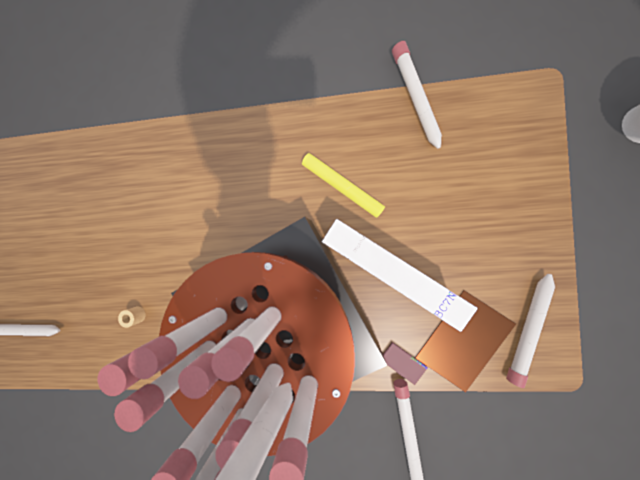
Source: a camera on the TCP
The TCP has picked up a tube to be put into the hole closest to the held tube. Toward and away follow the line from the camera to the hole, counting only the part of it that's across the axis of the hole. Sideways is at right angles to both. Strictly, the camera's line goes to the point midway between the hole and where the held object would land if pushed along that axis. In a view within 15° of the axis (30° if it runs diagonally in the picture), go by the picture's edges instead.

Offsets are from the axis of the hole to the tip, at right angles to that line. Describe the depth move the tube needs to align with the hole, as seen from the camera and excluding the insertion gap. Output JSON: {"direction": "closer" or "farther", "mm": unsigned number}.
{"direction": "closer", "mm": 1.7}

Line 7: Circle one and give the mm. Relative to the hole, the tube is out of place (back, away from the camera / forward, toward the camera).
Back, away from the camera, 1.7 mm

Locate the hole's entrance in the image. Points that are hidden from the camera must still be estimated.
[296, 361]

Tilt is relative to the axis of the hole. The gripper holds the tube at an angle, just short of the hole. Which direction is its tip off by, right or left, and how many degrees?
Right, 5.6 degrees

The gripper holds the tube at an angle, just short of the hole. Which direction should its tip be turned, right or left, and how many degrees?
Left, 5.6 degrees

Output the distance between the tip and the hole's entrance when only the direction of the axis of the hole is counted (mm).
21.4

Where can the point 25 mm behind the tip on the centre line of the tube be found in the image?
[270, 418]

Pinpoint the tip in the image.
[288, 385]

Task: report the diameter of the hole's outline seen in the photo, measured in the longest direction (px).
19

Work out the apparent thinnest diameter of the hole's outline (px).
17

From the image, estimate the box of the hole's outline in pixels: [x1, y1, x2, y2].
[287, 352, 305, 371]

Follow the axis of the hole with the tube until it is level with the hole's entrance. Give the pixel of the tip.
[296, 364]
